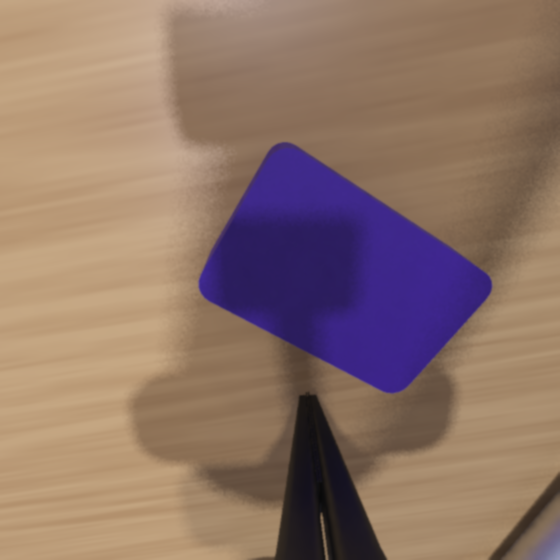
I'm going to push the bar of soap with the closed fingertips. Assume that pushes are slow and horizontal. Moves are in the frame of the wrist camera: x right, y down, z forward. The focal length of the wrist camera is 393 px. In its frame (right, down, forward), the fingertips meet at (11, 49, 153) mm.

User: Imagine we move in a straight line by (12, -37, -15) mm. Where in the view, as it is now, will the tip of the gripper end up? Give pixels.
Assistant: (345, 316)

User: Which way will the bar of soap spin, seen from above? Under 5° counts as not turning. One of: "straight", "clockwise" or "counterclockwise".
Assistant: counterclockwise
